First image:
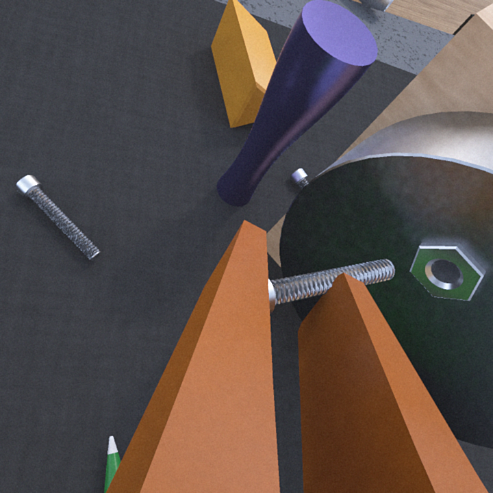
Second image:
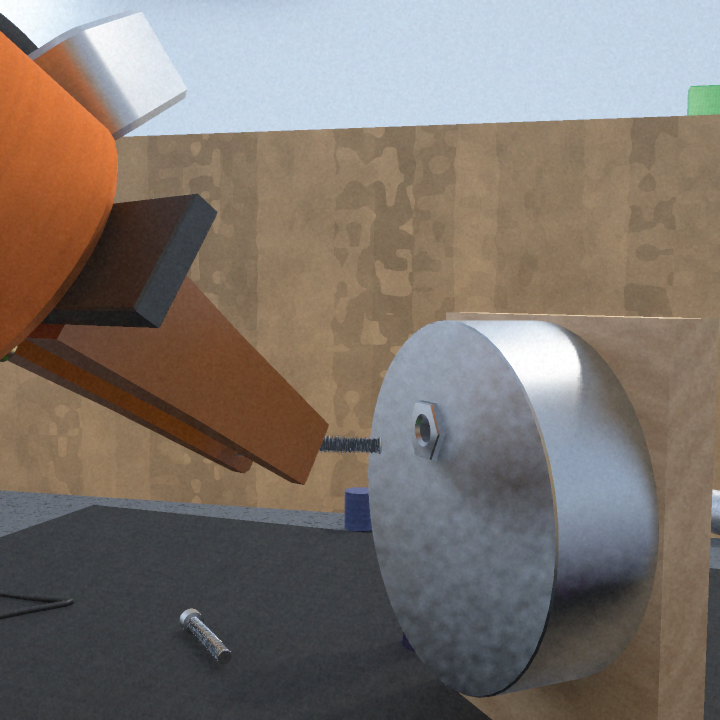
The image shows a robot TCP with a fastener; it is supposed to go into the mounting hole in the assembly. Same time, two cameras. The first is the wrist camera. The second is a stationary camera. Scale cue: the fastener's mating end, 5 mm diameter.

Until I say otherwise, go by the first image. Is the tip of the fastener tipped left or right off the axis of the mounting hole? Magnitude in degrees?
25 degrees right
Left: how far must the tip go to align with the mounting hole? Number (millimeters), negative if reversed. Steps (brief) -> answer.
Tip at (386, 269), mounting hole at (443, 274)
Gap along the axis ≈ 7.2 mm
Pushed straight in, it lands at (400, 252)
Its miss has a component of 47.0 px left
Scale that way ≈ 4.56 px/mm
Offset = 47.0 / 4.56 = 10.3 mm
So: -10.3
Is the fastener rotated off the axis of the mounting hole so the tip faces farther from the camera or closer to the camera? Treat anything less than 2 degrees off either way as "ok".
farther
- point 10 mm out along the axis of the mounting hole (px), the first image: (425, 299)
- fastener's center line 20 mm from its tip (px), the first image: (318, 283)
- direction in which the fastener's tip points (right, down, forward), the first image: [0.87, -0.12, 0.48]
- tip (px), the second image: (381, 445)
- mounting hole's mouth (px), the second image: (422, 430)
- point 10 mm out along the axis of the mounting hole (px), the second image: (387, 432)
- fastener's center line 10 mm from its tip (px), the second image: (343, 444)
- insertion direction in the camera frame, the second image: [0.91, -0.02, 0.41]
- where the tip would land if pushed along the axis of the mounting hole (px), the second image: (405, 444)
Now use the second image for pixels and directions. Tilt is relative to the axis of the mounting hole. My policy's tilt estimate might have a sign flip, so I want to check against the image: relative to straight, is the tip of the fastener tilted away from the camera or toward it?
The tip is tilted toward the camera.
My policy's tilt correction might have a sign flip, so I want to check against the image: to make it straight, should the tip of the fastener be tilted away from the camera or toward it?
The tip should be tilted away from the camera.
